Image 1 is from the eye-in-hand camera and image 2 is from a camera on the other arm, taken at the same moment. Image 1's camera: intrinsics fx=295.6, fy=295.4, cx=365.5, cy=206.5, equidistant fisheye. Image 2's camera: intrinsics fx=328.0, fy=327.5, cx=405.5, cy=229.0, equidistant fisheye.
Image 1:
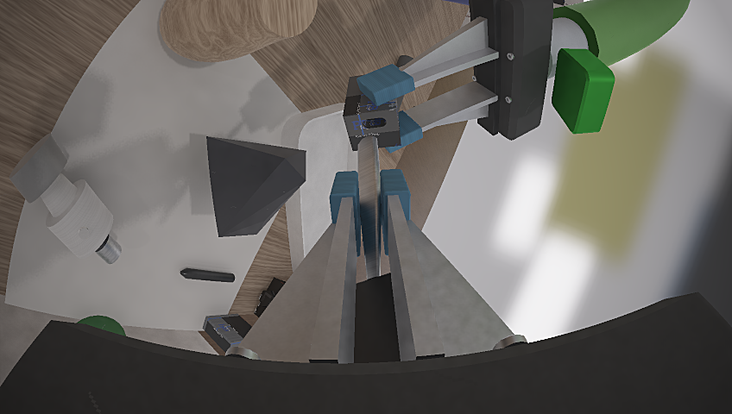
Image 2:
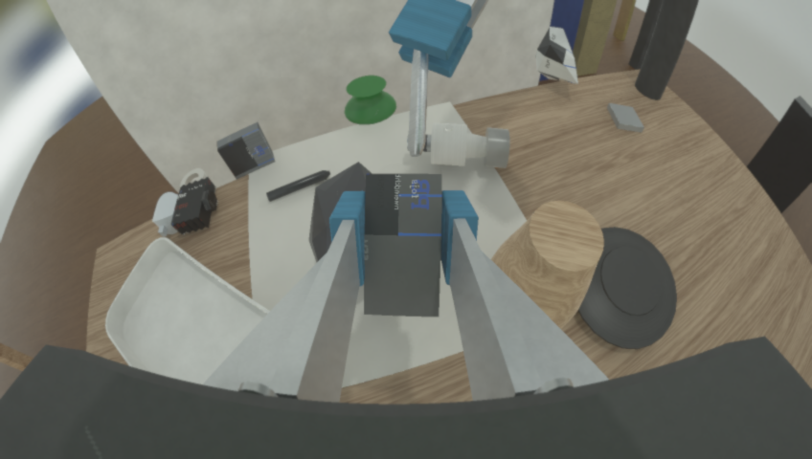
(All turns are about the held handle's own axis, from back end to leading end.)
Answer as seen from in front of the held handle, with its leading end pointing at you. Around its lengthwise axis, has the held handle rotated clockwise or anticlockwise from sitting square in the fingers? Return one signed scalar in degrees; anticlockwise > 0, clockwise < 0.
-31
